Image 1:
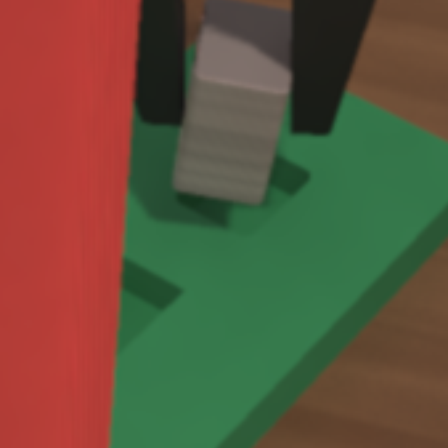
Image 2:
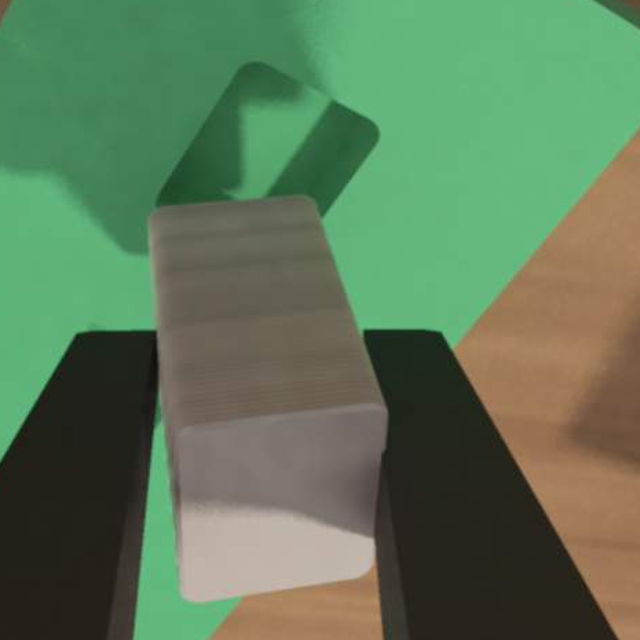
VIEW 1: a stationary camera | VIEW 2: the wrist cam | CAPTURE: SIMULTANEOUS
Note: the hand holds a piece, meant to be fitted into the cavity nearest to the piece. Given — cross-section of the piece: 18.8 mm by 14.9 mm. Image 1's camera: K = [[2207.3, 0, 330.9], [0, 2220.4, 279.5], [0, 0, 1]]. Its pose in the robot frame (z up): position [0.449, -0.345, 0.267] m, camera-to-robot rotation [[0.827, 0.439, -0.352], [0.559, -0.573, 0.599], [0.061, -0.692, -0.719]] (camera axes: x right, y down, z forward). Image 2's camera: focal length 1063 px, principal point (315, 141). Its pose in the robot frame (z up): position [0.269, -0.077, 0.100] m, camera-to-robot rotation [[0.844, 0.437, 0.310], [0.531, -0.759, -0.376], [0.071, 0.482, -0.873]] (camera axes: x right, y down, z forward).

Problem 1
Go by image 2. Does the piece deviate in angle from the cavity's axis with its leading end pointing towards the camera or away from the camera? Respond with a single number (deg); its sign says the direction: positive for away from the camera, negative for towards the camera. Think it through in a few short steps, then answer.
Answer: If it were straight, the piece would be seen about 36° from end-on
It's seen about 40° from end-on
Its tail end leans 40 - 36 = 4° away from the camera, so its leading end points towards the camera
Final answer: -4
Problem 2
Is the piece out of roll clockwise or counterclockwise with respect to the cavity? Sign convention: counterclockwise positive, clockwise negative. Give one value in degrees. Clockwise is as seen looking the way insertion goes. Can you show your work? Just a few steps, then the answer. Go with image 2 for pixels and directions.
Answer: Across its leading end, its midline runs from (151, 290) to (312, 274)
Matched to the cavity, that would run from (161, 256) to (300, 306)
So it's rolled about 31° counterclockwise
Final answer: 31
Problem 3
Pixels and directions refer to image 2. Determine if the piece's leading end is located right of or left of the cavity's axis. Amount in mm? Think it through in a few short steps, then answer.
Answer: Leading end at (233, 282), cavity at (266, 169)
Gap along the axis ≈ 11.3 mm
Pushed straight in, it lands at (232, 215)
Its miss has a component of 35.1 px left
Scale that way ≈ 10.02 px/mm
Offset = 35.1 / 10.02 = 3.5 mm
Final answer: 3.5 mm left
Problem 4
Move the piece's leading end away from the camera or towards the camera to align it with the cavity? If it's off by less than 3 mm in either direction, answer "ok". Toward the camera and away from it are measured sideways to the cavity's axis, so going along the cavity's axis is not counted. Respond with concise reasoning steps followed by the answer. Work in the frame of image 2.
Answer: Image 2: leading end at (233, 282), cavity at (266, 169)
Image 1: leading end at (222, 156), cavity at (243, 186)
Let g be the gap along the axis, d the offset away from image 2's camera, and s the offset to the right in image 2
s ≈ -3.5 mm
In image 2 it looks 10.1 mm out along the axis: 0.51 g + 0.86 d + 0.03 s = 10.1
In image 1 it looks 4.6 mm out along the axis: 0.72 g - 0.69 d - 0.02 s = 4.6
Solving: g = 11.3 mm, d = 5.2 mm
Final answer: towards
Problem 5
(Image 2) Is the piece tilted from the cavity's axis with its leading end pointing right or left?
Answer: left
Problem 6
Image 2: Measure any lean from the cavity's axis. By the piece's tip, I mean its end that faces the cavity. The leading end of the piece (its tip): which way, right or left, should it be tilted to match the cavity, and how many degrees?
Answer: Right, 7°
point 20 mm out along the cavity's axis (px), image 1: (247, 96)
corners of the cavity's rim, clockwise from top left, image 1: (170, 198), (239, 135), (315, 174), (247, 239)
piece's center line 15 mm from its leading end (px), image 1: (236, 92)
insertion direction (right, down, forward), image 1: [-0.06, 0.69, 0.72]
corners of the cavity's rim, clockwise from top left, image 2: (248, 54), (388, 128), (283, 272), (148, 209)
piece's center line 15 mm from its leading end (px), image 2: (258, 400)
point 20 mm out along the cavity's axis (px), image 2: (274, 292)
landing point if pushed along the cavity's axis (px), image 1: (220, 206)
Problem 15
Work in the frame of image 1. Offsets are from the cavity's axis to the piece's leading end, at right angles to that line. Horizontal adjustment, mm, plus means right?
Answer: 3.7 mm
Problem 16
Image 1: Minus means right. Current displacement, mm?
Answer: 3.7 mm
